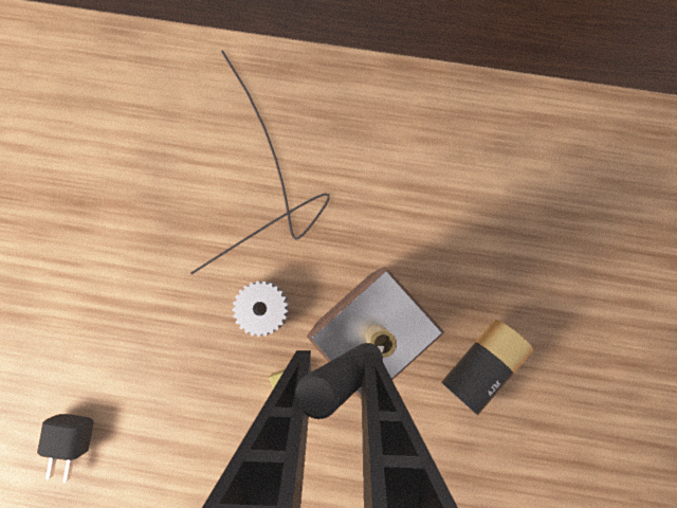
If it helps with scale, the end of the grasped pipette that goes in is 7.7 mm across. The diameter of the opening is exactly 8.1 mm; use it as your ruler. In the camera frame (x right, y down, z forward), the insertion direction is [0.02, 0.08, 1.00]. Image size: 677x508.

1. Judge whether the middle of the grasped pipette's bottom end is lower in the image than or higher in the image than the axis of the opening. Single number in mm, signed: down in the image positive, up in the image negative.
+1.2
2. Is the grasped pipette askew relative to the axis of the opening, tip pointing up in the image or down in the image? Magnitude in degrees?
0.7° up
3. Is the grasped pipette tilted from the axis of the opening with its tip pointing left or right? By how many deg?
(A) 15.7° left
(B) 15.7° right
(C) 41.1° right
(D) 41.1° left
B
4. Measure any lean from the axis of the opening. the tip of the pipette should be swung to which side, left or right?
left
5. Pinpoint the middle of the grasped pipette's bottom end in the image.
(382, 347)
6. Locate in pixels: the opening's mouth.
(383, 343)
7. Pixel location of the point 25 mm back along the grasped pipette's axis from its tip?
(370, 356)
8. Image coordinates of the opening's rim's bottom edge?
(383, 353)
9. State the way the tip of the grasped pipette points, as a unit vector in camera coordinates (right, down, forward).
[0.28, 0.07, 0.96]
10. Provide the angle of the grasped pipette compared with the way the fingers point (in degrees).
35.9
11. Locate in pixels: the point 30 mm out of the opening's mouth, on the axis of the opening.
(391, 353)
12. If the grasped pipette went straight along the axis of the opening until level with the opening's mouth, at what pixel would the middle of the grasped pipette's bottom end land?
(381, 346)
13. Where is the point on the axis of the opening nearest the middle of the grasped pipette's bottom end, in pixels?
(384, 344)
